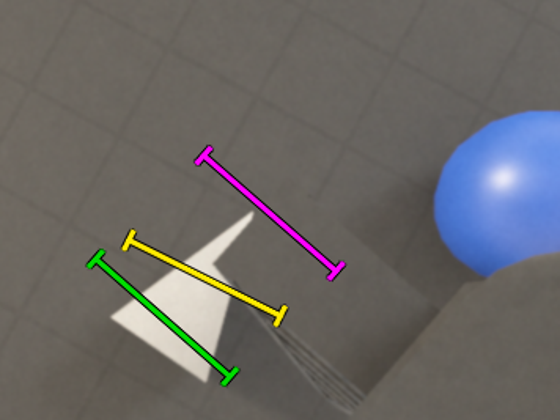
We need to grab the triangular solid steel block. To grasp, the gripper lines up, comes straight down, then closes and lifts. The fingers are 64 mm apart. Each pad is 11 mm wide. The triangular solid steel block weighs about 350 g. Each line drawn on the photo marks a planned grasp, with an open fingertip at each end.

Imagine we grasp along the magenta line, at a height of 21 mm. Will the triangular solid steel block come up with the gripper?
No.
